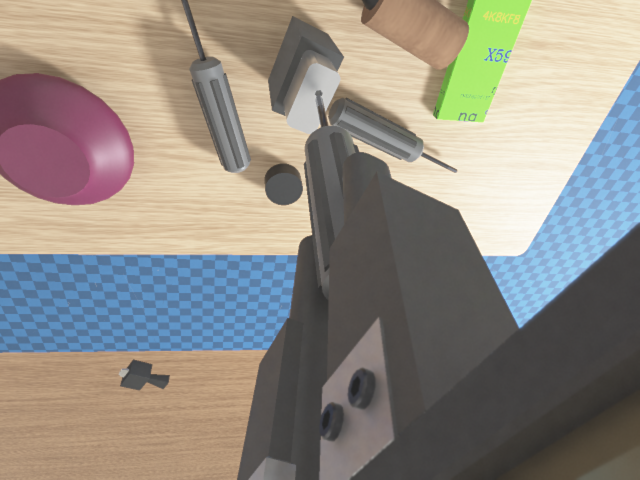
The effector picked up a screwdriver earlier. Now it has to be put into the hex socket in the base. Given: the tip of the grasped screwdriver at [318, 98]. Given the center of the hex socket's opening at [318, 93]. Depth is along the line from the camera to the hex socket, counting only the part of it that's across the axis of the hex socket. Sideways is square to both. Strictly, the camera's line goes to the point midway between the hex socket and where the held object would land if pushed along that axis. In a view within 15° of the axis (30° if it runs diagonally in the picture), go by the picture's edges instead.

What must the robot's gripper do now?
Tilt the screwdriver's tail end 5° to the right and 4° toward the viewer, pivoting on its tip. Turn it 8° clockwise, as seen from its tail end. Shift the screwdriver 1 mm to the right and 1 mm away from the viewer. Then guide it straight in.
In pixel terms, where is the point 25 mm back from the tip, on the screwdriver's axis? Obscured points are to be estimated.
[324, 124]
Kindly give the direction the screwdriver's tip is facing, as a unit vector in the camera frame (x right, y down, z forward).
[-0.10, -0.70, 0.70]
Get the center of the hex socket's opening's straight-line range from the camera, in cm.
21.0 cm
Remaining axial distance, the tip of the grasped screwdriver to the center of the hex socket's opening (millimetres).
8 mm
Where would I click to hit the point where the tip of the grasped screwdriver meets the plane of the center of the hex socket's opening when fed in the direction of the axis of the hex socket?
[316, 92]
